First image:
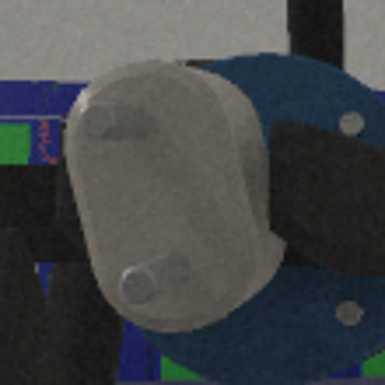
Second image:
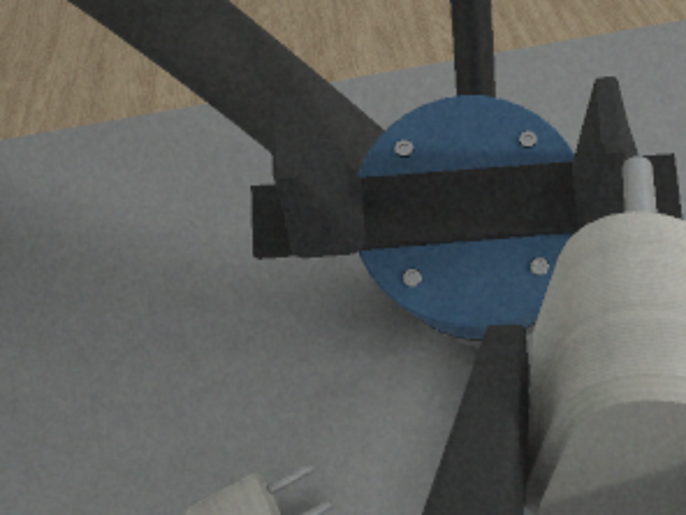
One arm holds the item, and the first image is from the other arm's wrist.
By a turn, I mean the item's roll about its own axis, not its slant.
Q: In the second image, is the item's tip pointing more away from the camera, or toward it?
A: Away
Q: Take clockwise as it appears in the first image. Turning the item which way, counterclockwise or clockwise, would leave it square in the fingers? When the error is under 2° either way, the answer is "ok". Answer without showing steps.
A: Clockwise
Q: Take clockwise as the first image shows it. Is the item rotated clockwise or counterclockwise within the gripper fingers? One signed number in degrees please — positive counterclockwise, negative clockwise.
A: 14.9
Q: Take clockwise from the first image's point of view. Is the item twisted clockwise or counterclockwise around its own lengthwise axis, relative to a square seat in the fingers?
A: Counterclockwise
